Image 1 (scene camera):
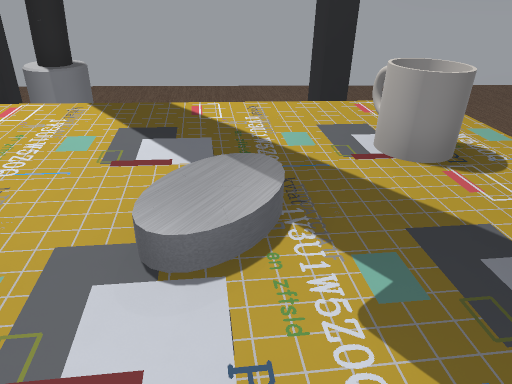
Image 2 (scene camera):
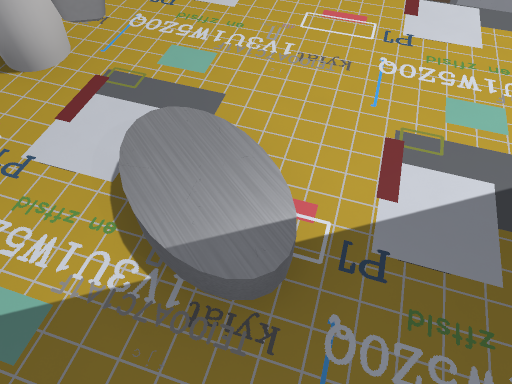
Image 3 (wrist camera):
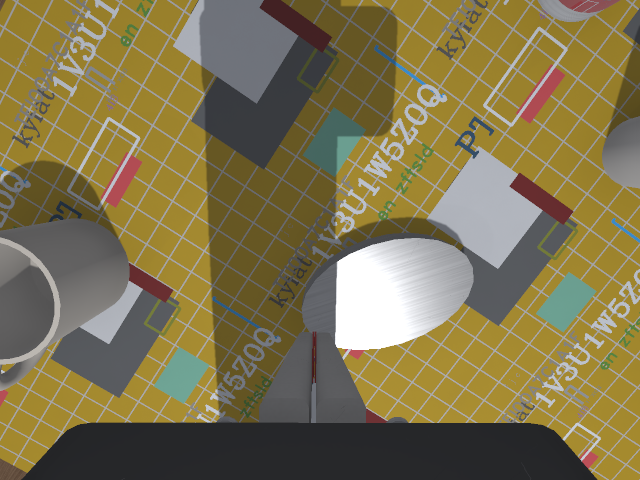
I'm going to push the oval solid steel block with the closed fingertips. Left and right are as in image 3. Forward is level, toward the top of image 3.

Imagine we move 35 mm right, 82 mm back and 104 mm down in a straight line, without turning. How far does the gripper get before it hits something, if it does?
All the way
